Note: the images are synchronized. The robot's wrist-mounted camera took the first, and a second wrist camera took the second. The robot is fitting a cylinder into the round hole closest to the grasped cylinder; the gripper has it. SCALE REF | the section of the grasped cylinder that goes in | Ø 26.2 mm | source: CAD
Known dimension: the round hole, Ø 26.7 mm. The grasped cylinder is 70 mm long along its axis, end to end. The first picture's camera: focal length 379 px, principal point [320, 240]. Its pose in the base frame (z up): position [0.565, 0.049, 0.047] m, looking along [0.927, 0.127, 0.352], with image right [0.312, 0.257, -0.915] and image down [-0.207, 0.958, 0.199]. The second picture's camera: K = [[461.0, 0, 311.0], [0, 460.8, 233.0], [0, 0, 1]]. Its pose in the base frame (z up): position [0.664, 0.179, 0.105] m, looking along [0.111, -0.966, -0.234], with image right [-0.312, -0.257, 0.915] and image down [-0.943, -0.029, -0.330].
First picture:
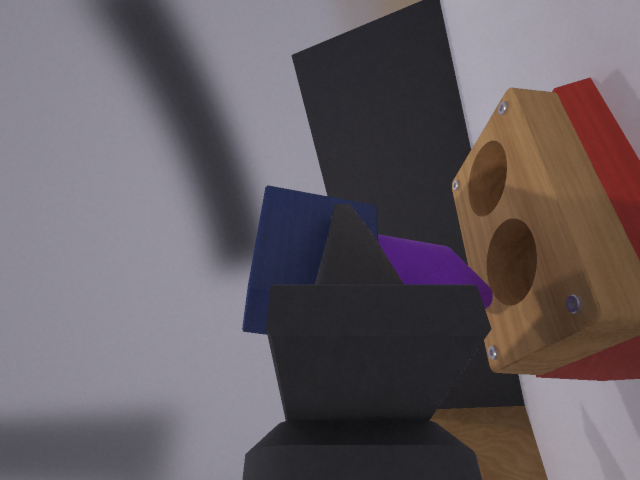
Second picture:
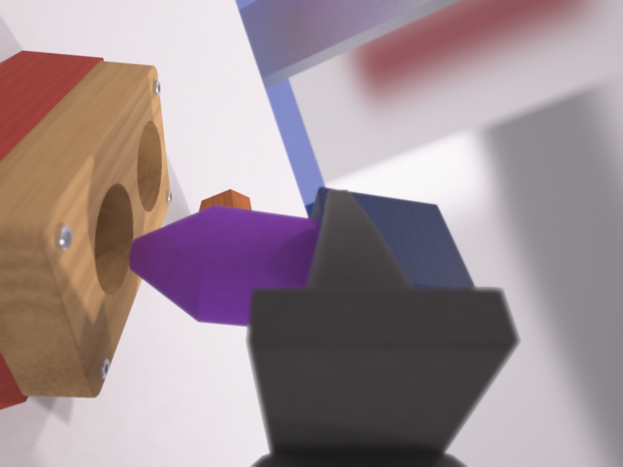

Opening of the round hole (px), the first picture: [508, 261]
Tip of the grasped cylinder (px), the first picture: [485, 297]
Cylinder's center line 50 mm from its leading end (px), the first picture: [324, 272]
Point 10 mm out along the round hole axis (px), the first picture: [477, 259]
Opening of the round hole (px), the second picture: [116, 239]
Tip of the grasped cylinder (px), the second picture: [133, 254]
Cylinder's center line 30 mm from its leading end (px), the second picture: [270, 270]
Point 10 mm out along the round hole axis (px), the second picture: [158, 241]
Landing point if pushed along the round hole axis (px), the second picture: [98, 252]
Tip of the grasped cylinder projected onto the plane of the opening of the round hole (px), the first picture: [509, 298]
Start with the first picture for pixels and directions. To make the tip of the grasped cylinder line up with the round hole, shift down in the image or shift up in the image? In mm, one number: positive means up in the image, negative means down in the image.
11.2
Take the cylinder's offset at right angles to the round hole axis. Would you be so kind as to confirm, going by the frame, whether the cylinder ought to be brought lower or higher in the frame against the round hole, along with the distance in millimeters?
Higher, 11.2 mm
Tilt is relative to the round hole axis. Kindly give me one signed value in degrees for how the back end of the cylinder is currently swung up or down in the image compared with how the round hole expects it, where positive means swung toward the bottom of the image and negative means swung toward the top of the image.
-5°
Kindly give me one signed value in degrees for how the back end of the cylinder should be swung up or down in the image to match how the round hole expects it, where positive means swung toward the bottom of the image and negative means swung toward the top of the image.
+5°
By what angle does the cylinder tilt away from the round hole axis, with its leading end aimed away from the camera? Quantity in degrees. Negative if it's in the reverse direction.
5
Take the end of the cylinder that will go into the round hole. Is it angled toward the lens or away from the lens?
Away from the lens
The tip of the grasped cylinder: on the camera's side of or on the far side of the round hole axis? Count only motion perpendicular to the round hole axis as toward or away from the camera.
Camera's side
